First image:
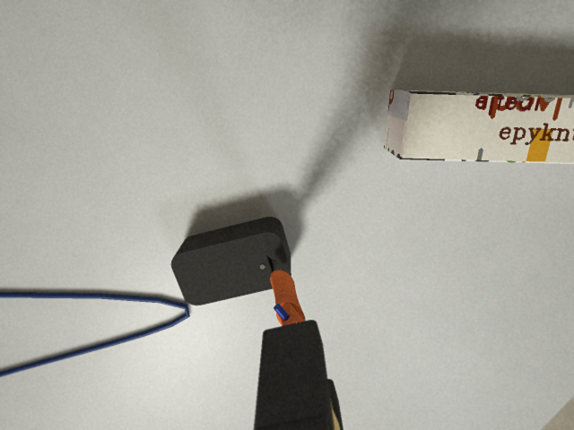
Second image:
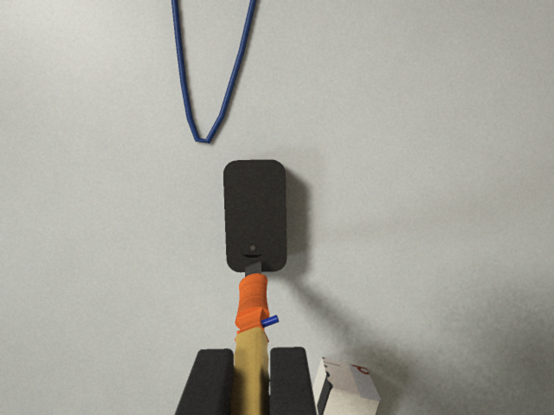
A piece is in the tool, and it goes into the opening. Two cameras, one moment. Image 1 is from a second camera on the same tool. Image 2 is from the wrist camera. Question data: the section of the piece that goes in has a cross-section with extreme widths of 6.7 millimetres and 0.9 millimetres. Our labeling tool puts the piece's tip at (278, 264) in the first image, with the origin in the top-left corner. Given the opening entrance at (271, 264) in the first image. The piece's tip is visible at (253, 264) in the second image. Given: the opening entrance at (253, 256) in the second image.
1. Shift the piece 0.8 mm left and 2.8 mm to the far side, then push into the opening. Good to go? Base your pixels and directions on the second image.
Not yet. That move goes the wrong way. Swing the piece's rear end 3 degrees left and 7 degrees to the near side, pivoting on its tip. Roll it 21 degrees clockwise, as seen from its rear end. Shift the piece 0.8 mm left and 2.8 mm to the near side. Then slide it straight in.
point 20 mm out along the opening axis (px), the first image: (269, 291)
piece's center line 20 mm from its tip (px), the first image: (283, 287)
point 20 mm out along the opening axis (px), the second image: (250, 272)
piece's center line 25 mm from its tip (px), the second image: (252, 296)
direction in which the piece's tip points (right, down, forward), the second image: [-0.05, -0.26, 0.96]
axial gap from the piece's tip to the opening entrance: 2.0 mm
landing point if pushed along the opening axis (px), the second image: (253, 263)
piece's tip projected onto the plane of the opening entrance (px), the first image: (278, 261)
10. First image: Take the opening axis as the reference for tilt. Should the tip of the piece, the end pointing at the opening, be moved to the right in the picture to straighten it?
Yes
